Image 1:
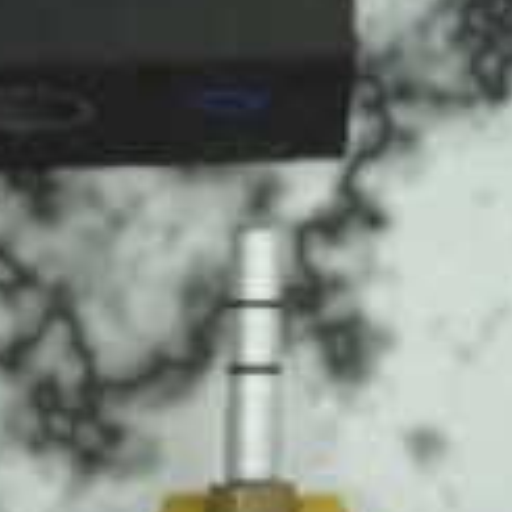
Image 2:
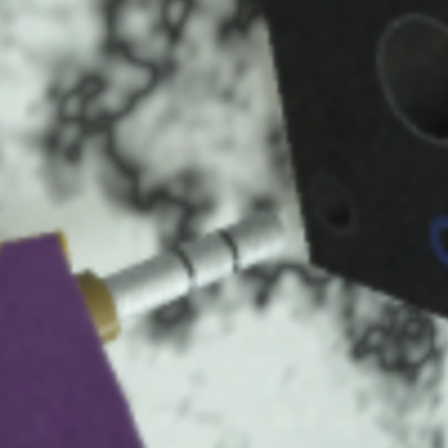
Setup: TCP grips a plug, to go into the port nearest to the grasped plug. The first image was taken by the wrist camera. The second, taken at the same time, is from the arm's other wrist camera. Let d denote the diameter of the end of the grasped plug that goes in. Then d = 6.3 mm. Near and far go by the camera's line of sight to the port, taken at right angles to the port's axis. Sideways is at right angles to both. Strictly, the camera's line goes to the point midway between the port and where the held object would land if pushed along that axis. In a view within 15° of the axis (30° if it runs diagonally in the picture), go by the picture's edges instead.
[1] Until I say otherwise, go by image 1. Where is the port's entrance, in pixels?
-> (244, 149)
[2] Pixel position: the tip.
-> (255, 225)
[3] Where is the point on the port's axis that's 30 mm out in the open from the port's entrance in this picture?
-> (250, 406)
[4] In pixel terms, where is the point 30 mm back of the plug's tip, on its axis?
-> (252, 484)
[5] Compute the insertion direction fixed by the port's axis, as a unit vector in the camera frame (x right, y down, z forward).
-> [-0.04, -0.98, 0.19]
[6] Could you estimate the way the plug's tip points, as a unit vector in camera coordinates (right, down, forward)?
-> [0.00, -0.98, 0.19]
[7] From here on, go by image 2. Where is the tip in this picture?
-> (275, 229)
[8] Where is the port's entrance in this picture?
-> (333, 205)
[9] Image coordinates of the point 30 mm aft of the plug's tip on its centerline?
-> (98, 305)
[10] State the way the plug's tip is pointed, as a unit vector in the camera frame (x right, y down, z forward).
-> [0.86, -0.28, 0.42]
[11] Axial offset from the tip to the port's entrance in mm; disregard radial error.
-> 9 mm
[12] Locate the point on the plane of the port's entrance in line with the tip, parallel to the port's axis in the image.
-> (322, 207)
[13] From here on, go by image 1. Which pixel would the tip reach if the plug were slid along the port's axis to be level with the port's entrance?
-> (253, 153)
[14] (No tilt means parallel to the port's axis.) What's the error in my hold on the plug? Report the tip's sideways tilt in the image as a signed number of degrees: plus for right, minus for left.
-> 2°
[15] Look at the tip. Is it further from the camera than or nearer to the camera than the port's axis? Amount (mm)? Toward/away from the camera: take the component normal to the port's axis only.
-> further, 2 mm
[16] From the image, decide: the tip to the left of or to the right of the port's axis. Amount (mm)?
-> right, 1 mm
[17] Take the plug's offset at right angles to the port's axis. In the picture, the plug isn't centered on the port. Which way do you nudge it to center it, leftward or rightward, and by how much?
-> Leftward, 1 mm
